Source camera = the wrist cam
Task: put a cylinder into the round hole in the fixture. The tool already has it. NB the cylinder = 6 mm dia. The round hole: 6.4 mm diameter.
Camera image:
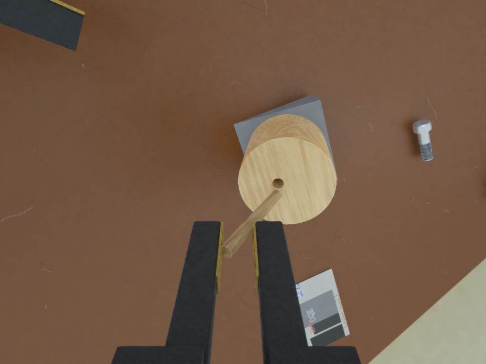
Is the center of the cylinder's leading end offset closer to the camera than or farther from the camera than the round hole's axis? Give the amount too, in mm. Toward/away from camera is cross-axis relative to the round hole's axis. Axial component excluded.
6.5 mm farther
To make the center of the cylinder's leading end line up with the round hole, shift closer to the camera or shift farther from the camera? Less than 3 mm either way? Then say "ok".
closer
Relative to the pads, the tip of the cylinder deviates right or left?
right
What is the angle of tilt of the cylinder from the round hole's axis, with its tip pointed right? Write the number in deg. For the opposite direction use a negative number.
20
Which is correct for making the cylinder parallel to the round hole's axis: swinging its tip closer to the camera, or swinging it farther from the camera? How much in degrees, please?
1° closer
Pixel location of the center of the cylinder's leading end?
[276, 194]
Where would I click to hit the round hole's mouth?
[278, 183]
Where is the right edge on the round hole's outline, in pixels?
[283, 183]
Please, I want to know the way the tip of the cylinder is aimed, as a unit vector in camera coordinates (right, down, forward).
[0.46, -0.37, 0.80]
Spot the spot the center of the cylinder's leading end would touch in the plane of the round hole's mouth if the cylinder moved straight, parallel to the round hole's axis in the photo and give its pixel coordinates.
[276, 193]
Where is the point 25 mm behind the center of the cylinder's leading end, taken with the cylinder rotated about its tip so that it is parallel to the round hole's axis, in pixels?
[275, 219]
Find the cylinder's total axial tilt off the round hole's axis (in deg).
20
